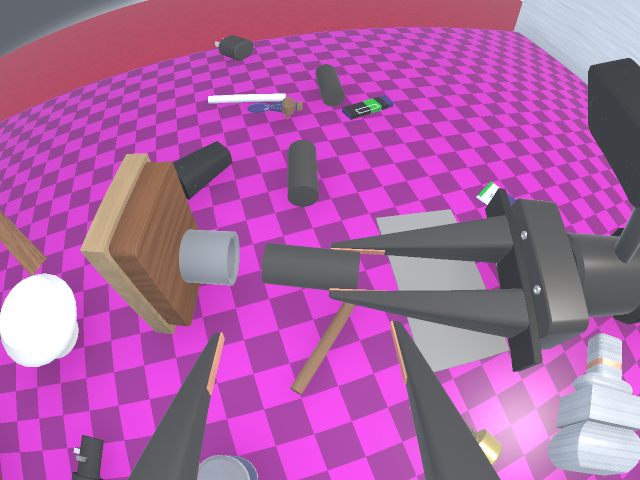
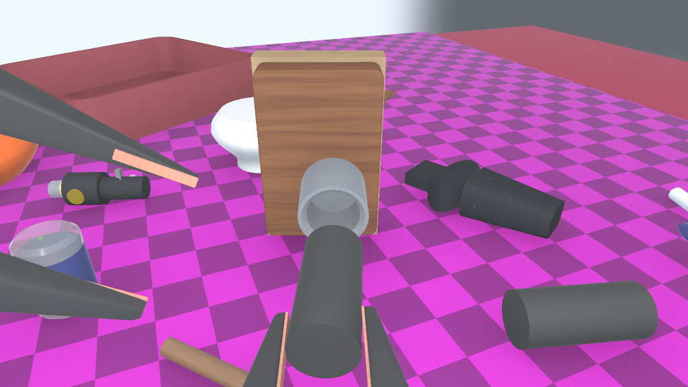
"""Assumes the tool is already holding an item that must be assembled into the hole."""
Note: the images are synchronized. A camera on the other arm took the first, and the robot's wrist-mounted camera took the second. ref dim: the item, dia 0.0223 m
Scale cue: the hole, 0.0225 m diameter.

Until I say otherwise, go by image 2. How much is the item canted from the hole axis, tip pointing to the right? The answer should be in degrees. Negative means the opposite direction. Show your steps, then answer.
Tip at (333, 249)
30 mm back along its center line: (328, 304)
If it were straight, that would be at (334, 305)
The difference has a component of 6.2 px to the left
At about 3.07 px/mm, that's 6.2 / 3.07 = 2.0 mm
Its rear end leans asin(2.0 / 30) = 4° that way, so its tip points to the right
=> 4
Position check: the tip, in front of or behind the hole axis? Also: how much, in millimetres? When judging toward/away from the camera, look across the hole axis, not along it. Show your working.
Image 2: tip at (333, 249), hole at (333, 217)
Image 1: tip at (266, 263), hole at (233, 258)
Let g be the gap along the axis, d the offset away from image 2's camera, and s the offset to the right in image 2
s ≈ 0.1 mm
In image 2 it looks 12.2 mm out along the axis: 0.54 g + 0.84 d = 12.2
In image 1 it looks 17.9 mm out along the axis: 0.97 g + 0.2 d + 0.12 s = 17.9
Solving: g = 17.8 mm, d = 3.1 mm
=> 3.1 mm behind
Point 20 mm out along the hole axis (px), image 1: (269, 260)
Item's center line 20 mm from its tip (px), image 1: (302, 266)
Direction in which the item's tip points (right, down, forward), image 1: [-0.99, -0.10, 0.05]
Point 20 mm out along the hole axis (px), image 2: (333, 246)
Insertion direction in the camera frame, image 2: [-0.02, -0.50, 0.87]
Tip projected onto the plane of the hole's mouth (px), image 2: (333, 223)
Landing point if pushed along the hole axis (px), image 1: (234, 261)
